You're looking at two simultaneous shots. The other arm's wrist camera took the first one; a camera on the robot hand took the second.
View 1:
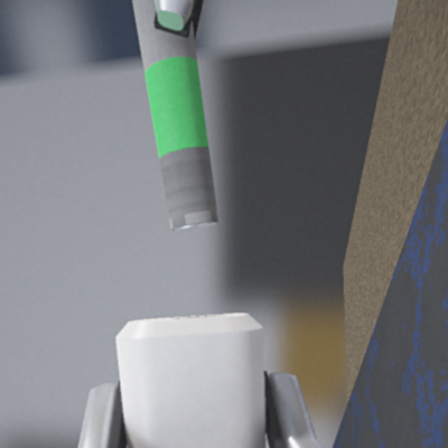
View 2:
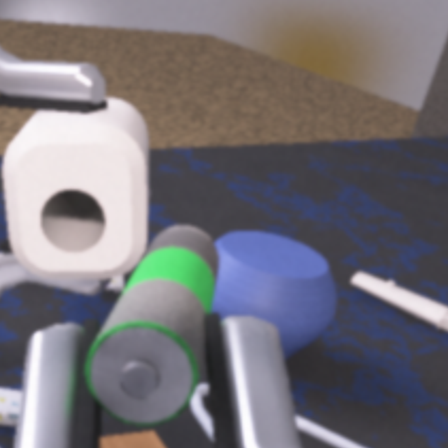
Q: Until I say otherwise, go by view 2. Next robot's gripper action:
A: Swing the grasped component's back end 7° to the right and 5° further from the camera, pivoting on its tip. Move the grasped component 17.7 mm to the left and 2.3 mm further from the camera. Then slide it straight in.
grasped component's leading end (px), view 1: (195, 227)
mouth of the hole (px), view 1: (199, 317)
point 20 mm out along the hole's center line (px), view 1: (192, 201)
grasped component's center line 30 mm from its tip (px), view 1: (170, 62)
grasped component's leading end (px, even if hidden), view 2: (183, 261)
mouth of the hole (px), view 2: (72, 221)
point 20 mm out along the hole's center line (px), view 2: (58, 262)
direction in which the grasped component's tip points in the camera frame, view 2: [0.16, -0.36, 0.92]
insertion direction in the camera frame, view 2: [0.04, -0.45, 0.89]
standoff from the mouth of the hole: 18.9 mm
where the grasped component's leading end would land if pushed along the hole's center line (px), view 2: (180, 222)
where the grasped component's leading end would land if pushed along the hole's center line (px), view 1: (200, 315)
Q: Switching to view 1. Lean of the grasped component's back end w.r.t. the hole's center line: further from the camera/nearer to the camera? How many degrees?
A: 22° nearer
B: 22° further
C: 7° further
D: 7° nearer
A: D
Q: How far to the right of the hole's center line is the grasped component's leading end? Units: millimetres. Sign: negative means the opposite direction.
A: 0.3
